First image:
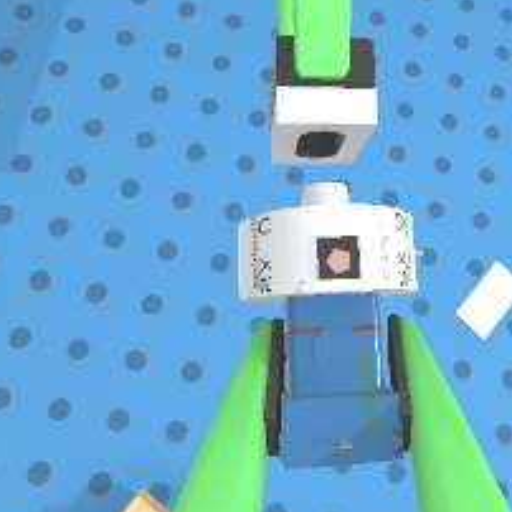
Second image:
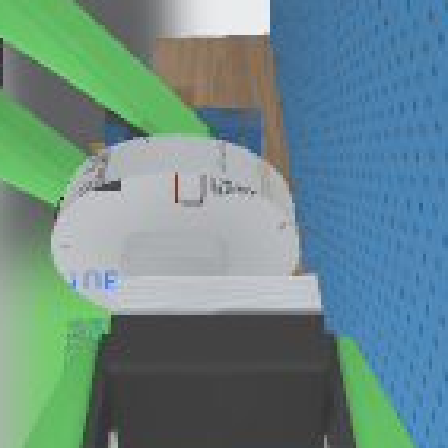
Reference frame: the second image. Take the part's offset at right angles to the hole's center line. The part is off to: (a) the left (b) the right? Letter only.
a
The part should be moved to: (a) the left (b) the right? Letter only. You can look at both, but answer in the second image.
b
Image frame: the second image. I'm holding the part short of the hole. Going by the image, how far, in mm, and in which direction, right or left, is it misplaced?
9.7 mm, left
